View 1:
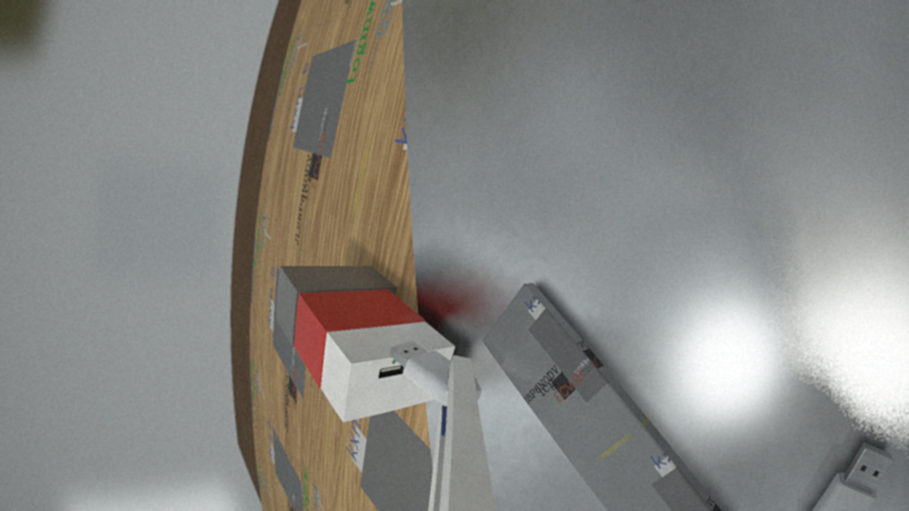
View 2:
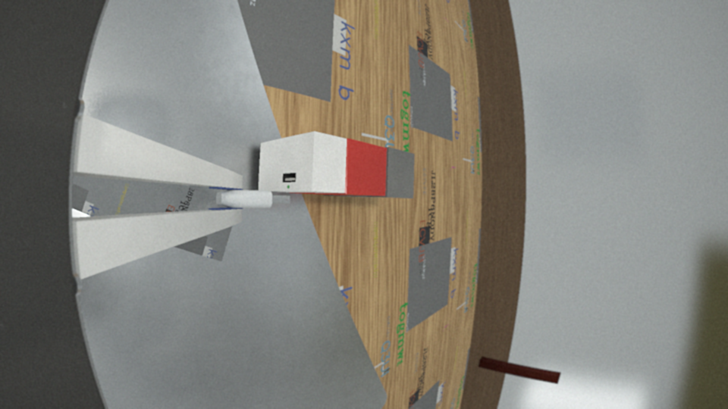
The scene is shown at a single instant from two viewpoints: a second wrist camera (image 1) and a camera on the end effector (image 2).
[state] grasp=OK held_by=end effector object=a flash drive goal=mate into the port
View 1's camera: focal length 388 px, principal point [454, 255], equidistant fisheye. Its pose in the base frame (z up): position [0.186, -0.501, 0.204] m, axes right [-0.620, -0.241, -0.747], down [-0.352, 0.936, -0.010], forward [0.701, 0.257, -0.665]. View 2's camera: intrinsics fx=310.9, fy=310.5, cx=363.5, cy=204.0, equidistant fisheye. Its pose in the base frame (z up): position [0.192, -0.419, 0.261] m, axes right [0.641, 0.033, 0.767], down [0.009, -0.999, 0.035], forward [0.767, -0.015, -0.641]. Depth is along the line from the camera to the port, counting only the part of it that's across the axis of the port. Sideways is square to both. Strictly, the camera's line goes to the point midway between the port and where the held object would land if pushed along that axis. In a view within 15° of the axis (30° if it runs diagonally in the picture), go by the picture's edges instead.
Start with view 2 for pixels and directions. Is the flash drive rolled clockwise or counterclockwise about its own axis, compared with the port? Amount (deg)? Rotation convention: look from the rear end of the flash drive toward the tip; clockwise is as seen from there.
0 degrees
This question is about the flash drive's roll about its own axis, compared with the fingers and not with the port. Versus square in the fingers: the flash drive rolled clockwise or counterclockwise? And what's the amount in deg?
0 degrees
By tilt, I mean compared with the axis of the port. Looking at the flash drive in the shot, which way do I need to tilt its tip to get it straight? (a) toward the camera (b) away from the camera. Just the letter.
b
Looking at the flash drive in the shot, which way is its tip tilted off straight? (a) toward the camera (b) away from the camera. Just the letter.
a
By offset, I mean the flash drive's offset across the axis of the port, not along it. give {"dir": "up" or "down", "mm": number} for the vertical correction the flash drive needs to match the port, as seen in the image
{"dir": "up", "mm": 13}
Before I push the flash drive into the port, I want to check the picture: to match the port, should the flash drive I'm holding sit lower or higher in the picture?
higher
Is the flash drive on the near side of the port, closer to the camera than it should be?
No
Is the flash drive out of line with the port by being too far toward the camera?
No
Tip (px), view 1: [400, 348]
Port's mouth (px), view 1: [391, 371]
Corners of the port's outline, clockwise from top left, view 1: [380, 369], [404, 364], [402, 373], [378, 378]
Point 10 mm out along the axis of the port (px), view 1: [404, 384]
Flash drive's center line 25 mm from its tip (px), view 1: [443, 379]
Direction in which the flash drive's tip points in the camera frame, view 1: [-0.72, -0.34, 0.60]
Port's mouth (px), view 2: [289, 177]
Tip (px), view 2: [285, 199]
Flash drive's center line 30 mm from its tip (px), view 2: [235, 198]
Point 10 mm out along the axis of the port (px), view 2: [274, 176]
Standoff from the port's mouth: 1 mm
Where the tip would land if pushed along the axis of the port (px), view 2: [286, 199]
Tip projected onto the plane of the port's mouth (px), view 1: [399, 346]
